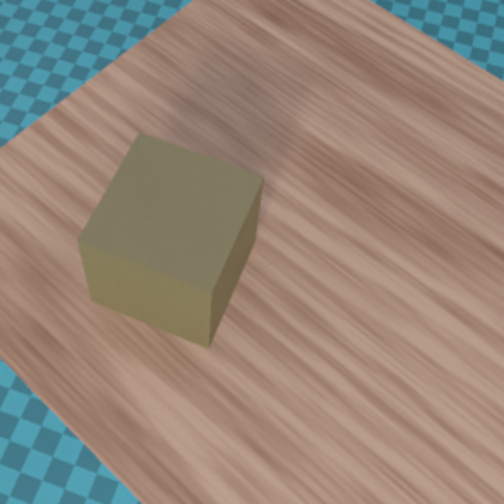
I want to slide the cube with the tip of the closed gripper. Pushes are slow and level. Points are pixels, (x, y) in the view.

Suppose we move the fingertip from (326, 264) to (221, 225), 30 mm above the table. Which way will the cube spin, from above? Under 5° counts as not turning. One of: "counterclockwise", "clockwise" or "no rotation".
counterclockwise

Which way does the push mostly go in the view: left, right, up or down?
left
